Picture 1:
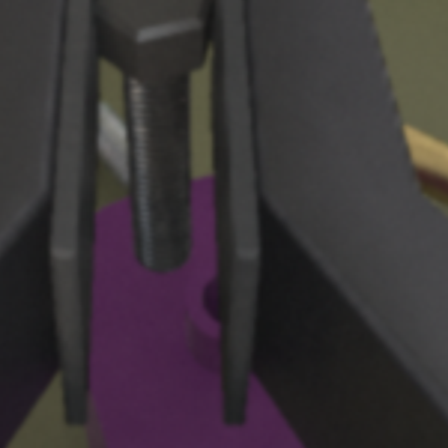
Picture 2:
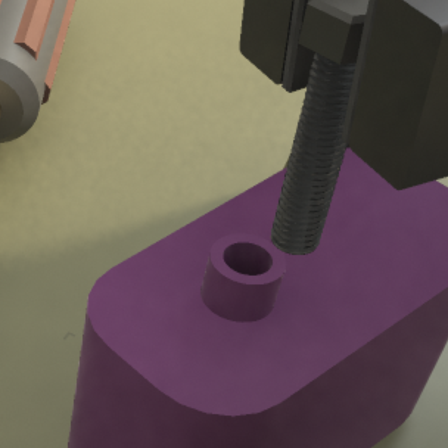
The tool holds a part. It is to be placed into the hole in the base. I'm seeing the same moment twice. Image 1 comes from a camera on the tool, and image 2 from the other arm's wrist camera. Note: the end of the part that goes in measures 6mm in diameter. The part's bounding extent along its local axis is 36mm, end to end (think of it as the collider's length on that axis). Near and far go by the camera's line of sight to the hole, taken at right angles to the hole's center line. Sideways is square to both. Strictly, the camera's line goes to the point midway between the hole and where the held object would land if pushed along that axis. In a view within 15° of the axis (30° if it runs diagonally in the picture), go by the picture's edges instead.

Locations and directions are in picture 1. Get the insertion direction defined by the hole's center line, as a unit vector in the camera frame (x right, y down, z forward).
[0.04, 0.66, 0.75]

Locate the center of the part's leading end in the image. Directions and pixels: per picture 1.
(162, 249)

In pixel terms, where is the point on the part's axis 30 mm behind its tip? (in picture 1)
(155, 38)

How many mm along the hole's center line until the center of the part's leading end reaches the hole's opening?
10 mm

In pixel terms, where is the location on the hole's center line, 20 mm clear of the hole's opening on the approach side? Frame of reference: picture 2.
(279, 144)

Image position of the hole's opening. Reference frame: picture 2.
(247, 258)

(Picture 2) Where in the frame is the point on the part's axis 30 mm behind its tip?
(347, 39)

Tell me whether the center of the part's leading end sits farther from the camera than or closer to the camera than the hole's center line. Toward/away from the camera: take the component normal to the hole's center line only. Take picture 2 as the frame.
closer

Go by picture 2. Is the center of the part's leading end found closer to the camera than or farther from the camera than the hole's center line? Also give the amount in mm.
closer, 5 mm

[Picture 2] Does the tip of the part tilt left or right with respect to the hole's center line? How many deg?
right, 2 deg

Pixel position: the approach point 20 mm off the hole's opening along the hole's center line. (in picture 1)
(234, 184)

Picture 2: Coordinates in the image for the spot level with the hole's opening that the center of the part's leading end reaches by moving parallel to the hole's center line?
(277, 292)

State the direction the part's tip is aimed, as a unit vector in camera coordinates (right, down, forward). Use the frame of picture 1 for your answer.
[0.03, 0.68, 0.73]

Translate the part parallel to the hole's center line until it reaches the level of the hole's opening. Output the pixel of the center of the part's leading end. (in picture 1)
(166, 300)

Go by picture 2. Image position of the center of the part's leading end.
(294, 240)

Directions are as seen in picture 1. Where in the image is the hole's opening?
(233, 298)

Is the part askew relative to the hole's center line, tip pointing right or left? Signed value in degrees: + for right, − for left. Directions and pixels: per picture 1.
-1
